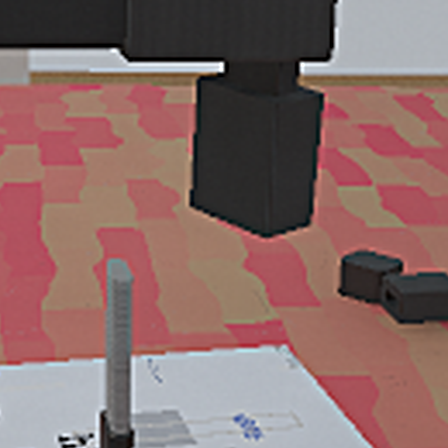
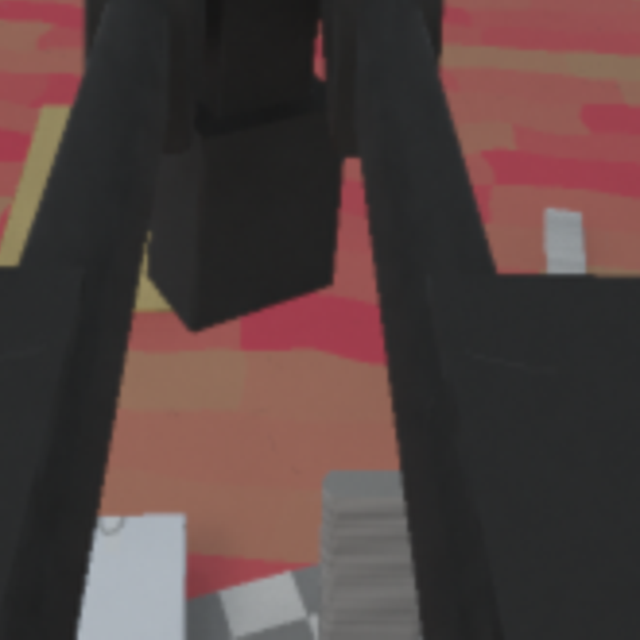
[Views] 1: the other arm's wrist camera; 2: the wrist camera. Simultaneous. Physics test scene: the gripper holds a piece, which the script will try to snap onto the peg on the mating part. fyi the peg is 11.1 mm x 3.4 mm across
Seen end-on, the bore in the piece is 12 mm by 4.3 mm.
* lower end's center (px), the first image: [249, 216]
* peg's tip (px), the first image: [119, 269]
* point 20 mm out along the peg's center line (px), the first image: [122, 155]
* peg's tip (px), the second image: [376, 483]
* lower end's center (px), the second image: [240, 280]
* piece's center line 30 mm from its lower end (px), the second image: [257, 53]
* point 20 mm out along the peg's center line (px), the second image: [384, 308]
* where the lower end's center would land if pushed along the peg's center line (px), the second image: [239, 310]
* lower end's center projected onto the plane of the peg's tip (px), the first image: [248, 237]

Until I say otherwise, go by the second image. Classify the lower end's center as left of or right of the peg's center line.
left

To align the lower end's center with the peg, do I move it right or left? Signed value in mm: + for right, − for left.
16

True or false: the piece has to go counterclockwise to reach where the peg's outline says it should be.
False.

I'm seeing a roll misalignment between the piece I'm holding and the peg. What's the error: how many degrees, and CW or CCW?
31.6° CCW

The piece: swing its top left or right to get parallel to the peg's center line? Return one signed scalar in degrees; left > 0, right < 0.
2.9

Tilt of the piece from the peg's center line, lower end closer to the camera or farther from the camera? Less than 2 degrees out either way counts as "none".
none

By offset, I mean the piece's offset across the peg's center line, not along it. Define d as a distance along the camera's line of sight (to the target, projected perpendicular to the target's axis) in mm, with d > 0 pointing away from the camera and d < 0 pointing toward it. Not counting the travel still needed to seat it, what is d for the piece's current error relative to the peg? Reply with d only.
26

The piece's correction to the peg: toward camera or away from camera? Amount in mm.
Toward camera, 26 mm.

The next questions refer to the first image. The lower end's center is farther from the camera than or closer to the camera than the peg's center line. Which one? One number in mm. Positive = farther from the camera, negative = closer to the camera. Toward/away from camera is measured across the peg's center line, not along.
20
